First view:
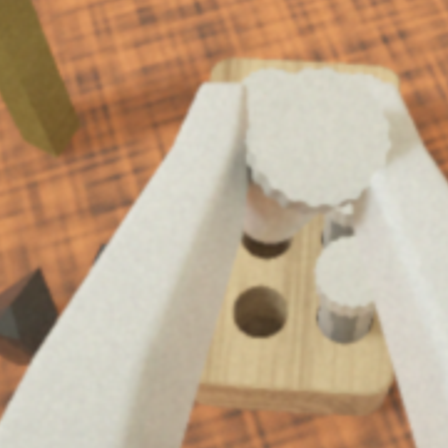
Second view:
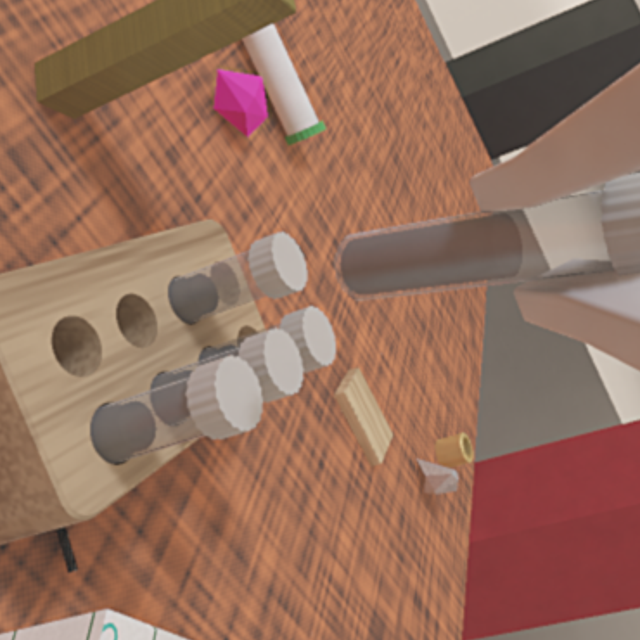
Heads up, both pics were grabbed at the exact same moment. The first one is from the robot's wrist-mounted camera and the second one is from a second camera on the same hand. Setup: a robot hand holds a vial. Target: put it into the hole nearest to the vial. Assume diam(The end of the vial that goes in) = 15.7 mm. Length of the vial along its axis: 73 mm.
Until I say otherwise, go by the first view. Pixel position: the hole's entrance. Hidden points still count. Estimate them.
[260, 312]
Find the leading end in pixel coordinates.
[270, 206]
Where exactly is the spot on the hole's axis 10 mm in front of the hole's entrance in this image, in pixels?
[259, 301]
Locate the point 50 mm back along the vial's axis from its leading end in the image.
[299, 166]
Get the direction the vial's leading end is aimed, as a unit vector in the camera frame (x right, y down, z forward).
[-0.12, 0.22, 0.97]
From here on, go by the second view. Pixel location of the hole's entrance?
[77, 346]
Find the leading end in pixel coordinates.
[354, 267]
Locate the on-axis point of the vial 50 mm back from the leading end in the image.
[549, 239]
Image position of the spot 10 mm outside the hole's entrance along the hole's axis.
[106, 335]
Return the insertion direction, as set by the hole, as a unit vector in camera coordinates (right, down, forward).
[-0.90, 0.32, 0.28]
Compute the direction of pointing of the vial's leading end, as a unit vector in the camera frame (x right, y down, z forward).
[-0.85, 0.13, 0.52]
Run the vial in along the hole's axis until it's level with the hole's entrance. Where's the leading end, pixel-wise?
[79, 366]
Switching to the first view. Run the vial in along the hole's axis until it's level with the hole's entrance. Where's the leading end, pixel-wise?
[276, 319]
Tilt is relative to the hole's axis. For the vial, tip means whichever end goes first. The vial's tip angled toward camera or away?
away
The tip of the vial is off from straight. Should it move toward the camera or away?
toward
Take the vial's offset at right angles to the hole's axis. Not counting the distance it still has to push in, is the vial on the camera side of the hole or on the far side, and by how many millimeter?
On the camera side, 2.9 mm.
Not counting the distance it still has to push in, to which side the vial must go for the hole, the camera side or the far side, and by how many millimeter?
To the far side, 2.9 mm.
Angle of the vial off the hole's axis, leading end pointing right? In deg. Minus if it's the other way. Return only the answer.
-5
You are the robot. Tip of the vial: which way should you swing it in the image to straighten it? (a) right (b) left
a
